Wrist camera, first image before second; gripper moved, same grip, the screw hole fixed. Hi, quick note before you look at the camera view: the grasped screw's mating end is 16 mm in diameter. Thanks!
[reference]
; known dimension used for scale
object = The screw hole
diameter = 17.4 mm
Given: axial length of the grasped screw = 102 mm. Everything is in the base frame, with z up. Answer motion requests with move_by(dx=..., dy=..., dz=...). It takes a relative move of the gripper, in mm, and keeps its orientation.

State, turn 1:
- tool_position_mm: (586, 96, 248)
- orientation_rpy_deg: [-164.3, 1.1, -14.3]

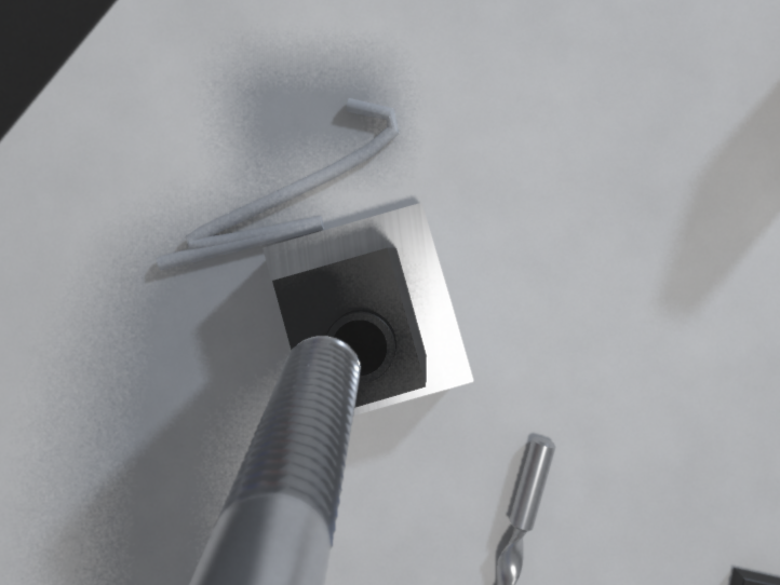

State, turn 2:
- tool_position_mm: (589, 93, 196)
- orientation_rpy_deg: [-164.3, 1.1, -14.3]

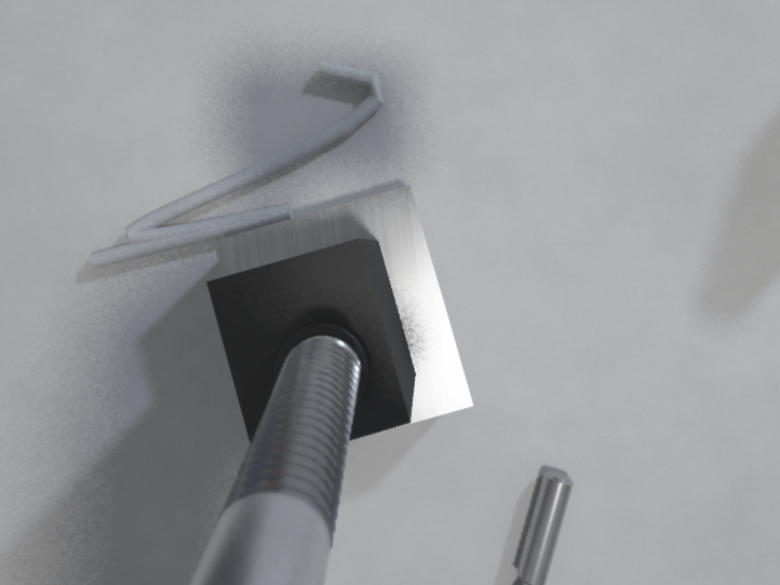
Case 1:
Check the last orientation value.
[-164.3, 1.1, -14.3]
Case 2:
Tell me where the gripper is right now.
(589, 93, 196)
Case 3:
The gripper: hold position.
move_by(dx=0, dy=0, dz=0)
